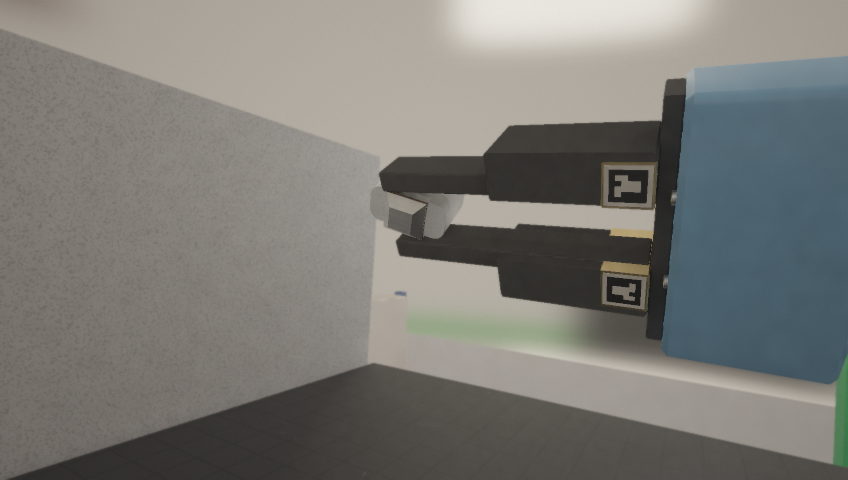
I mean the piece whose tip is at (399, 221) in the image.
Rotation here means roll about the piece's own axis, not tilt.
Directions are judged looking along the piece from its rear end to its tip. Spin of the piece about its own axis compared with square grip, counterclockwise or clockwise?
counterclockwise
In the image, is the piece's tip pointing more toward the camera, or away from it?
toward
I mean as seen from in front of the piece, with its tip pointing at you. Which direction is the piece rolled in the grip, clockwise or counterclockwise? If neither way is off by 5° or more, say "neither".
clockwise
